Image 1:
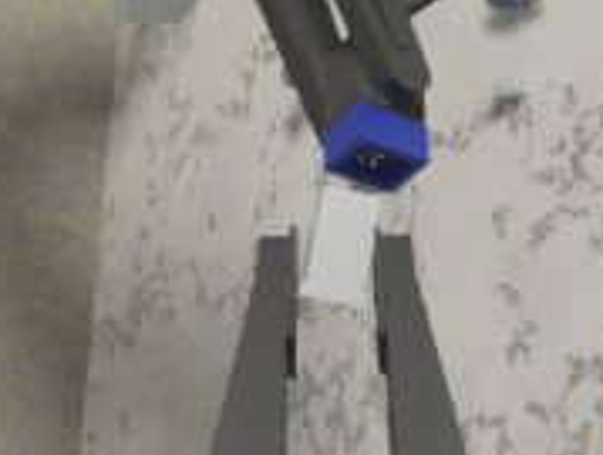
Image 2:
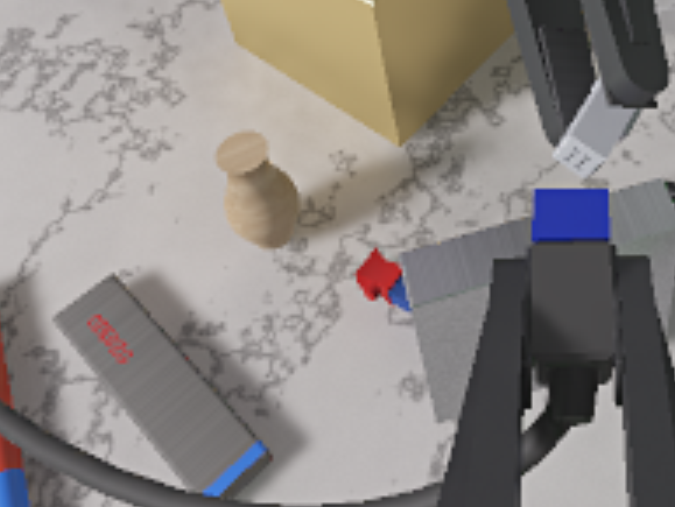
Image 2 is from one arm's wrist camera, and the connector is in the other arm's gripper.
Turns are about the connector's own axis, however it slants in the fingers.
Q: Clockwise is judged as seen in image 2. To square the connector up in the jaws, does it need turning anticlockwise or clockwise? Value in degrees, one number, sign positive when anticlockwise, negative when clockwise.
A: -9

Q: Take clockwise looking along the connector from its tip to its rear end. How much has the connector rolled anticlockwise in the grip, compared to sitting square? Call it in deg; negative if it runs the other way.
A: 9
